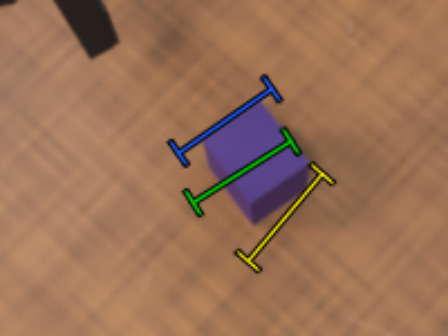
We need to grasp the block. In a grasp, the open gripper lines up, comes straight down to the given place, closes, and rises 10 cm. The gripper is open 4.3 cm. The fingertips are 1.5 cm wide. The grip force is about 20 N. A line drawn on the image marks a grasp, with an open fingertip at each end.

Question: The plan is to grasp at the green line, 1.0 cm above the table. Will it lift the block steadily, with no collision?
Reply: Yes.
